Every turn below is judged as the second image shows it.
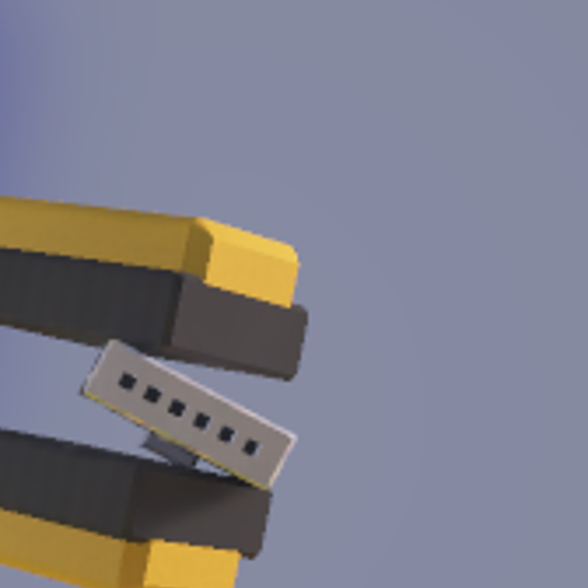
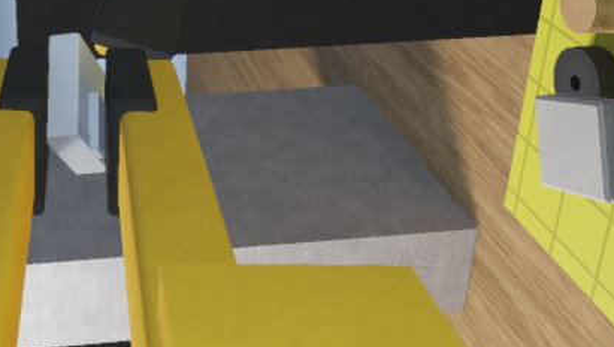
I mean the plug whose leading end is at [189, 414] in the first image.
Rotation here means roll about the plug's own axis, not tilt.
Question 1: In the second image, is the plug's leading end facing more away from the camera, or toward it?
away

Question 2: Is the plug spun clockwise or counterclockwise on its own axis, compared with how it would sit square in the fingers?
counterclockwise

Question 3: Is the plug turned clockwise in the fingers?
no
